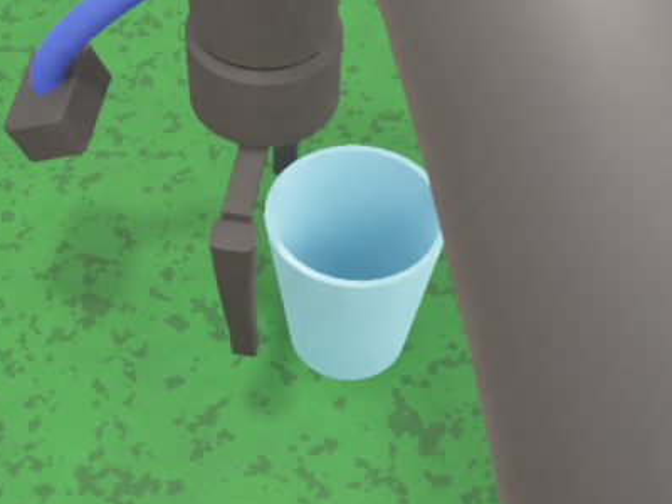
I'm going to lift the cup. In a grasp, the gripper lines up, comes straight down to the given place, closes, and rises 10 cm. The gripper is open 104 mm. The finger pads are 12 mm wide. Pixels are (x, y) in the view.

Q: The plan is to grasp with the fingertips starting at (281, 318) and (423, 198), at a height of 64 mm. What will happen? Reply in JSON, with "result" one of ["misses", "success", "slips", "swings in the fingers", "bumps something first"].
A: {"result": "success"}
